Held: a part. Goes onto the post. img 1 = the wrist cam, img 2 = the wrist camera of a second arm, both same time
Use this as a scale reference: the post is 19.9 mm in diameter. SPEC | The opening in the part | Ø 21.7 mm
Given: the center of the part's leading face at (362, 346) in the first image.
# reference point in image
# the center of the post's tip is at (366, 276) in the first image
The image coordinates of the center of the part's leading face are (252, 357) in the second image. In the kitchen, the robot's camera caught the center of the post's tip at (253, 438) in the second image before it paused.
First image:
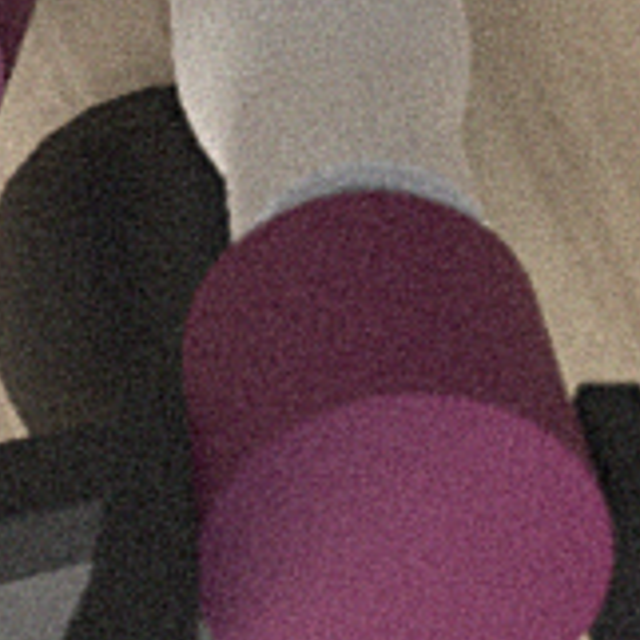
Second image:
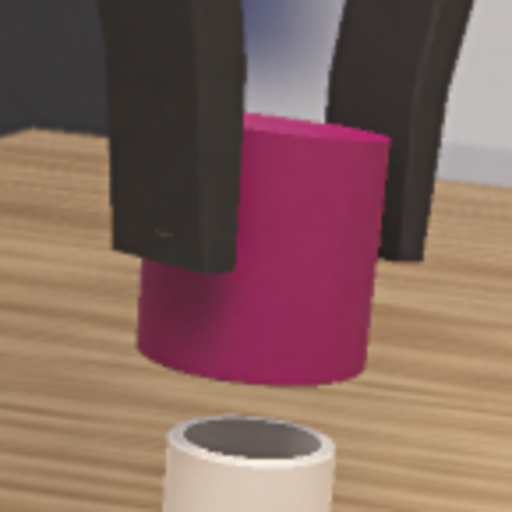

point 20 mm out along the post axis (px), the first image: (394, 418)
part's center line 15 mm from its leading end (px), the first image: (383, 462)
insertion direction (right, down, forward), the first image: [-0.04, -0.50, 0.86]
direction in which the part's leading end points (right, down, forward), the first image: [-0.04, -0.50, 0.86]
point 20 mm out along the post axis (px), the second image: (267, 274)
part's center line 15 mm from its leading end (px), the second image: (263, 229)
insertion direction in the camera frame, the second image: [-0.14, 0.95, 0.29]
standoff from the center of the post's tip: 10.2 mm
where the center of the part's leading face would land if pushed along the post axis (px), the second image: (246, 440)
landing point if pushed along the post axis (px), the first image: (349, 277)
